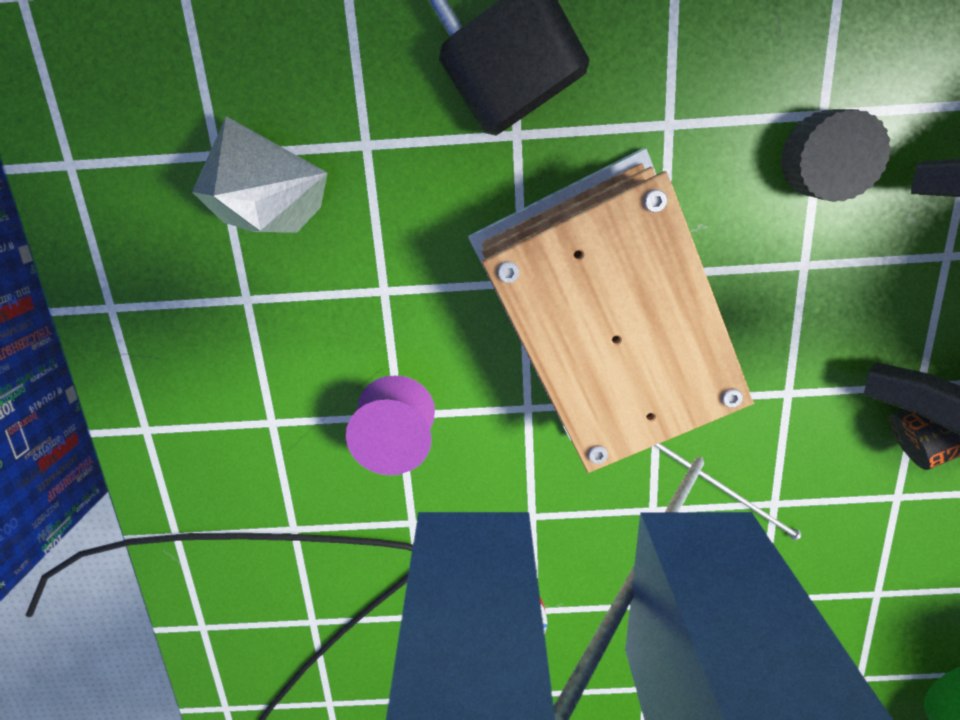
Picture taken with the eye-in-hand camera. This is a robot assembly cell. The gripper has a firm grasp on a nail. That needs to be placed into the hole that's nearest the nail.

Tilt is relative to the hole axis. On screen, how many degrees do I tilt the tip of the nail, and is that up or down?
6°, up

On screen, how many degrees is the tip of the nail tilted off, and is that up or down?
6°, down

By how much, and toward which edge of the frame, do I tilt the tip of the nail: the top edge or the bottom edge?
6° toward the top edge

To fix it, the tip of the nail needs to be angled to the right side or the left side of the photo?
It needs to be angled to the left side.

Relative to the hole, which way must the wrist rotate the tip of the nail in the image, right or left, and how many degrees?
Left, 29 degrees

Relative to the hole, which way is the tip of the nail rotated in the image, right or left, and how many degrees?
Right, 29 degrees

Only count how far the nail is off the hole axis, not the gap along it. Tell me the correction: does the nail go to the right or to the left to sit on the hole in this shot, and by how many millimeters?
To the left, 4.9 millimeters

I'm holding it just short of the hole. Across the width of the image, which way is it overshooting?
To the right.

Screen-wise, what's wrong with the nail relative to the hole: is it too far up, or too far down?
It's too far down on the screen.

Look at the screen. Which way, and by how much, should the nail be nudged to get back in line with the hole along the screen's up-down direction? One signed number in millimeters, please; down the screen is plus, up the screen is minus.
-2.9 mm

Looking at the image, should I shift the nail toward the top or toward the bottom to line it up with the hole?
Shift it toward the top of the image.
